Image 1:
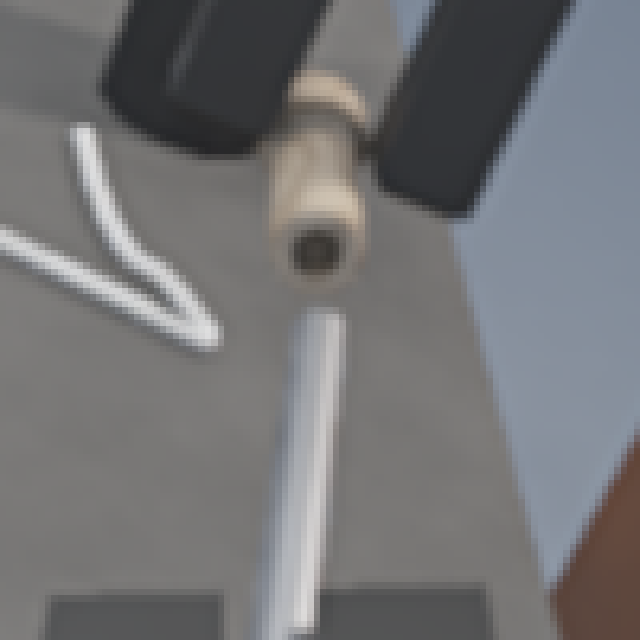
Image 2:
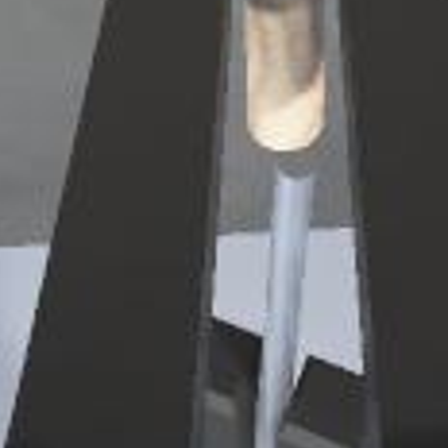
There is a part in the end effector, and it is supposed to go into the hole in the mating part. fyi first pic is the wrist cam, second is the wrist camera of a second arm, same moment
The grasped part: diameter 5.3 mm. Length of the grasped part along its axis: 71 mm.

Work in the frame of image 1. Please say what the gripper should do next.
Tilt the part's tail end 4 degrees to the right, pivoting on its tip. Move the part 4 mm nearer to the camera. Then guide it straight in.
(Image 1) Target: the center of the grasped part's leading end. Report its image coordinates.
[318, 333]
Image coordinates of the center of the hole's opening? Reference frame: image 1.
[316, 253]
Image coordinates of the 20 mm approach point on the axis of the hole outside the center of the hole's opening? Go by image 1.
[318, 344]
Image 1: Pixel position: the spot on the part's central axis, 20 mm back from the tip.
[305, 438]
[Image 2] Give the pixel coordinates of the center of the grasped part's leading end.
[296, 162]
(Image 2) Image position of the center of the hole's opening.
[285, 120]
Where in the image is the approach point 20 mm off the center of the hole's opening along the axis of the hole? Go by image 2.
[285, 230]
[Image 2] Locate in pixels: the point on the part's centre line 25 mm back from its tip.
[285, 285]
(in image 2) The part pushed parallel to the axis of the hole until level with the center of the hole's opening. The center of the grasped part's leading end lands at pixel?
[296, 100]
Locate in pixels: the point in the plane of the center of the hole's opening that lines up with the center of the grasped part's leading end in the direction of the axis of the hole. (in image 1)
[317, 283]
